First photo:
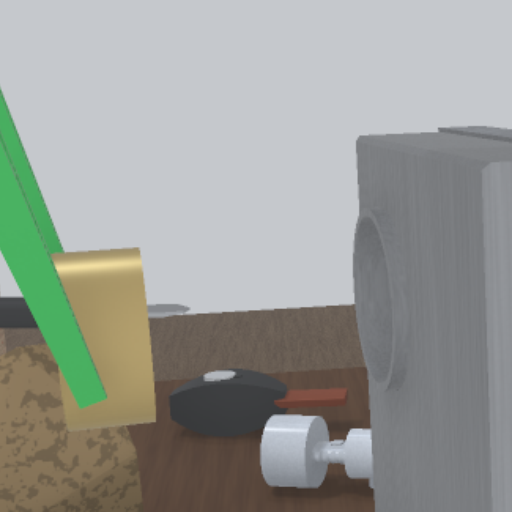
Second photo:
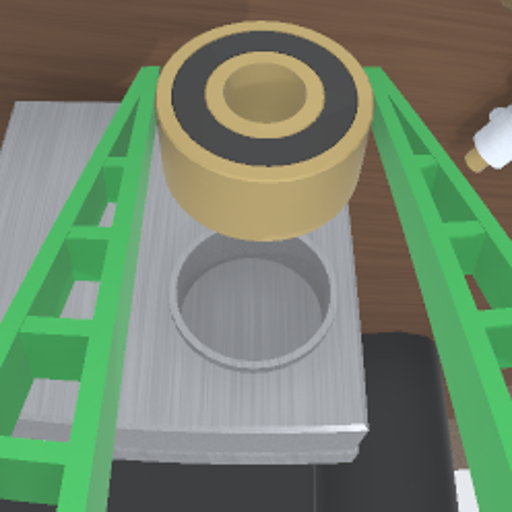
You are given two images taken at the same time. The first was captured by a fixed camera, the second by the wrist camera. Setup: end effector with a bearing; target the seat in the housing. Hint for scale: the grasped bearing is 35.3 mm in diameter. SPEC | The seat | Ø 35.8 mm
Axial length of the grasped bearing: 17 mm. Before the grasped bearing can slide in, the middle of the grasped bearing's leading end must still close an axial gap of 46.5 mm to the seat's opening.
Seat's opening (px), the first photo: (372, 300)
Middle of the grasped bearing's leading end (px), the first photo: (146, 334)
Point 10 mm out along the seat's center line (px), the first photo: (325, 304)
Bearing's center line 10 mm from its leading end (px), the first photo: (94, 339)
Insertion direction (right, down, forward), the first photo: [0.95, -0.09, 0.30]
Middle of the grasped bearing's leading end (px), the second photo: (261, 156)
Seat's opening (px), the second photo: (253, 289)
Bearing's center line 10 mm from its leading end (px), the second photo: (263, 119)
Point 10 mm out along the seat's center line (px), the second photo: (254, 269)
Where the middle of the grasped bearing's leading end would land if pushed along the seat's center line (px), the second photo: (253, 278)
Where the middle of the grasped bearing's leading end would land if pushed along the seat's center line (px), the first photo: (373, 314)

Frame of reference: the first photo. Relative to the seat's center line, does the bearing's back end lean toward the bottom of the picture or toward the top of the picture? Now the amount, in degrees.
0°

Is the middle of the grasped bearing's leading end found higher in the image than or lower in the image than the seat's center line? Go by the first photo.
Lower

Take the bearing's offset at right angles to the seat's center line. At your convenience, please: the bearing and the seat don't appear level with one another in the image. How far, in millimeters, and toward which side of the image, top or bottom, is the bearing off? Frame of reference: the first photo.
Toward the bottom, 3 mm

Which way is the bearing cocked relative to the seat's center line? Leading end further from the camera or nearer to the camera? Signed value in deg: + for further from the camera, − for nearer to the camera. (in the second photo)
0
